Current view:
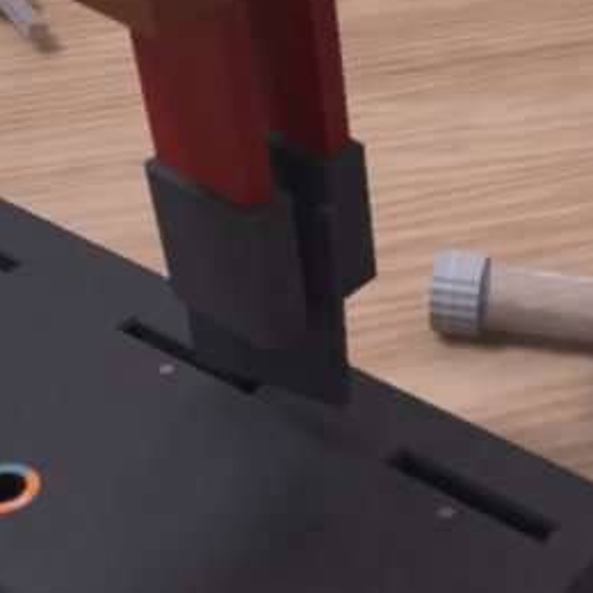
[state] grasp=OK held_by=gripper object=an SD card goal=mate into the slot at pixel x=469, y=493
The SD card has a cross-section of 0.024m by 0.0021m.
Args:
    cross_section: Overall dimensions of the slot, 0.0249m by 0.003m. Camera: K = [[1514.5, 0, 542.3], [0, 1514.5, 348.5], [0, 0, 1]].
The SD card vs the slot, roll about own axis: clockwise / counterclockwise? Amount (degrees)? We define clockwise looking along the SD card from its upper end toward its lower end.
10° counterclockwise

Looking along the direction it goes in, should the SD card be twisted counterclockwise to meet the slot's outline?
No.

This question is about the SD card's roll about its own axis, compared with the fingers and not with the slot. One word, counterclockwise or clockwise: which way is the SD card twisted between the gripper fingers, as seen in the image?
counterclockwise

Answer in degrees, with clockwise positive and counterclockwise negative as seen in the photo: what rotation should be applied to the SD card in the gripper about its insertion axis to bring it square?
+14°

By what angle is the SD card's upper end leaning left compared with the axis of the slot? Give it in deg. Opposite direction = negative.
1

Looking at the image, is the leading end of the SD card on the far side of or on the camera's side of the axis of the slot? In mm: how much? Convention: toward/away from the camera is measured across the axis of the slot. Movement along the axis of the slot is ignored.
21 mm to the far side

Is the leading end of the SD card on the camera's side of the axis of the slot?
no

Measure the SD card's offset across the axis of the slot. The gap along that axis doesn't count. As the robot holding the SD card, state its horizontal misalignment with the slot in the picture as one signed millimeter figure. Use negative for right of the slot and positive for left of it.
+26 mm

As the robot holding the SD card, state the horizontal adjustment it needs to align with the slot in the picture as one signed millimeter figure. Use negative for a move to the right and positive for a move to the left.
-26 mm

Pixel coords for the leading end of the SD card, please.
(272, 381)

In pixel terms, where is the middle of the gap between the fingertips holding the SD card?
(275, 286)

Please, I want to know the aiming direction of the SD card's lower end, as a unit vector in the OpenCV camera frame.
[-0.03, 0.79, 0.62]

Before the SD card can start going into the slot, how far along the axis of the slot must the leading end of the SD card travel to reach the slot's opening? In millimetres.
3 mm

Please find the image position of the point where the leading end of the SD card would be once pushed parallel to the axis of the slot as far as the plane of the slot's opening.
(273, 398)

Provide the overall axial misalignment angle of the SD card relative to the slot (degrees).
1
